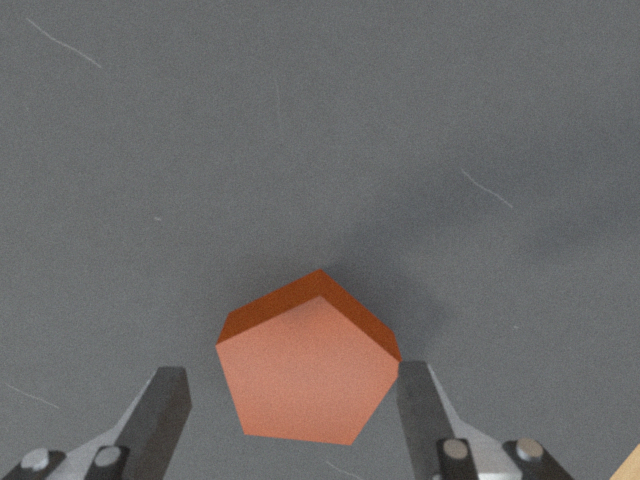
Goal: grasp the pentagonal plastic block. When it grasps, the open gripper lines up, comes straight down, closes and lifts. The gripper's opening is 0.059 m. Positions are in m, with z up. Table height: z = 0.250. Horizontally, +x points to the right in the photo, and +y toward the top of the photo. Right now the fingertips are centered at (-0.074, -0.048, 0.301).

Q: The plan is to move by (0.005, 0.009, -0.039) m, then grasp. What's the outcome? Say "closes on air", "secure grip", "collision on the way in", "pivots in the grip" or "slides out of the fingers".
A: slides out of the fingers

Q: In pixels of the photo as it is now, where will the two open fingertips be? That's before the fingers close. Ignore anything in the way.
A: (232, 291) and (392, 287)

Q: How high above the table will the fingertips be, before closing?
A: 0.011 m

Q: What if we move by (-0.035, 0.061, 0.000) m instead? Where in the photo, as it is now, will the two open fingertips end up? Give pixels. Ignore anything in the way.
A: (6, 173) and (263, 165)

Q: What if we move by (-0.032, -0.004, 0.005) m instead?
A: (70, 410) and (283, 405)
